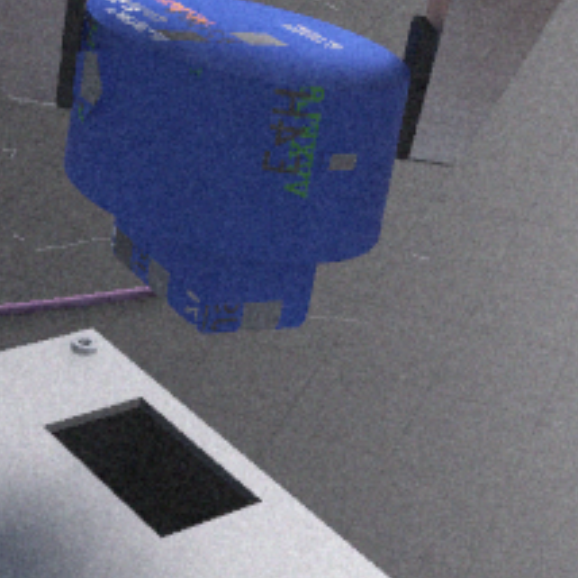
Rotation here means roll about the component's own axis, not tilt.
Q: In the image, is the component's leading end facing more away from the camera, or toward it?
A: away
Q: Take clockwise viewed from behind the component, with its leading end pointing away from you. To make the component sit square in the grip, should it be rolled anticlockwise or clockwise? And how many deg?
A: 26 degrees clockwise
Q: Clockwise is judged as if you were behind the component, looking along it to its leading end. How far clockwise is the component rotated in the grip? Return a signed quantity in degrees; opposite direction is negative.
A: -26
